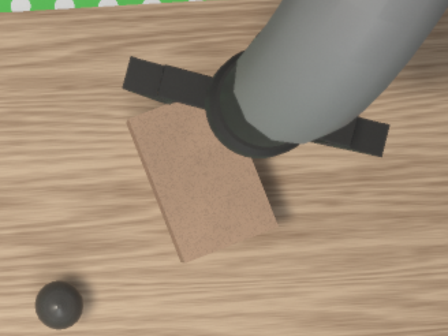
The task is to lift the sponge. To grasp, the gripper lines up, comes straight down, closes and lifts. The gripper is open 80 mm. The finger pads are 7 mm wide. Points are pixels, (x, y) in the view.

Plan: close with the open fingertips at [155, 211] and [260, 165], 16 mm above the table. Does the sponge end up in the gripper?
Yes
